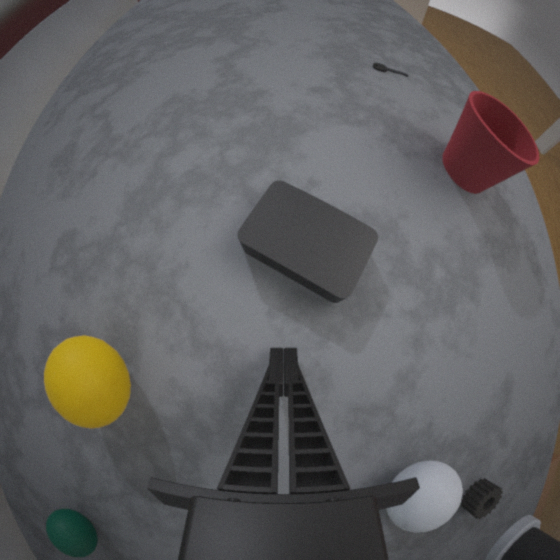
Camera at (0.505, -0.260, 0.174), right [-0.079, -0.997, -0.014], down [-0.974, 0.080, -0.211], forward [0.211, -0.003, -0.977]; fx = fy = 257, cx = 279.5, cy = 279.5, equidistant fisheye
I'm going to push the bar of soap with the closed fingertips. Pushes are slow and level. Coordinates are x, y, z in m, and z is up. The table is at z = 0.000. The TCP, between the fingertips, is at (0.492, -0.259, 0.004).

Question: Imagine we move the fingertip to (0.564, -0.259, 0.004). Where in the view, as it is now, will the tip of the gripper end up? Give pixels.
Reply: (275, 249)

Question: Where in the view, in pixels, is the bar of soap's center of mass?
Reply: (307, 240)

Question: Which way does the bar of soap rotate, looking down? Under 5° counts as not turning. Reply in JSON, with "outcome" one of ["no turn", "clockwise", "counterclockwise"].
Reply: {"outcome": "clockwise"}
